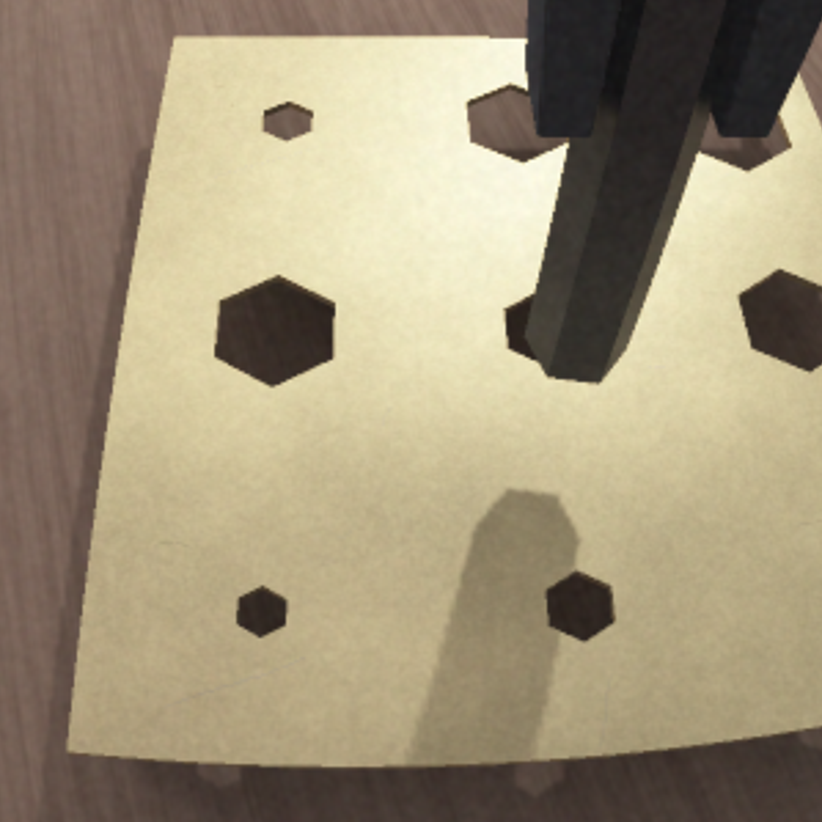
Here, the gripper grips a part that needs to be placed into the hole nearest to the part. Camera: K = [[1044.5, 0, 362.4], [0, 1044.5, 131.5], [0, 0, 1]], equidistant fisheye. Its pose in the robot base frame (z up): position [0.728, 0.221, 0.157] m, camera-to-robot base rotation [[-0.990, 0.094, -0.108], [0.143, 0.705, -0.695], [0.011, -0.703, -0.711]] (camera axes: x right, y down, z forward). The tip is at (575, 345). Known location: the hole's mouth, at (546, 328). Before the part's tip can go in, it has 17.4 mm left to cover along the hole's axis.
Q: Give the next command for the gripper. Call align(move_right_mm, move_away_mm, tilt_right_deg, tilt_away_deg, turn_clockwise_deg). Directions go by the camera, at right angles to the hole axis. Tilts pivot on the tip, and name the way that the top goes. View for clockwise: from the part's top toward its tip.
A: align(-4.8, 13.9, 0, 0, 20)
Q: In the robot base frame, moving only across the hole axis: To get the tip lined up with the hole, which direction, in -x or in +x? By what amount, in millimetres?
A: -x, 2.3 mm
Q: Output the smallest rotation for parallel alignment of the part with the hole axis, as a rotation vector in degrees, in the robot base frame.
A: [0, 0, 0]
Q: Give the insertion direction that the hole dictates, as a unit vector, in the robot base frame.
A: [0.00, 0.00, -1.00]
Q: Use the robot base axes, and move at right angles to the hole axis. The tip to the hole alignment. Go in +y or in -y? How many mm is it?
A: -y, 14.5 mm
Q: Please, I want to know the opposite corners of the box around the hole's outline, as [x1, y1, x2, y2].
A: [504, 291, 589, 366]
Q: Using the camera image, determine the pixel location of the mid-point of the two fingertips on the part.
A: (646, 99)
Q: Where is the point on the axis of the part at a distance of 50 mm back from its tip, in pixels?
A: (651, 82)
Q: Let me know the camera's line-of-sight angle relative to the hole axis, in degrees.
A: 35 degrees
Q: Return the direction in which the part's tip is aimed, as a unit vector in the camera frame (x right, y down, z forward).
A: [-0.01, 0.70, 0.71]
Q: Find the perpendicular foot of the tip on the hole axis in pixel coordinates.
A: (564, 262)
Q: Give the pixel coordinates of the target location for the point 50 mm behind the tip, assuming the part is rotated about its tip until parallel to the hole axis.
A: (651, 82)
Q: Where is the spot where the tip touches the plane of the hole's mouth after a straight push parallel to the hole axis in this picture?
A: (555, 406)
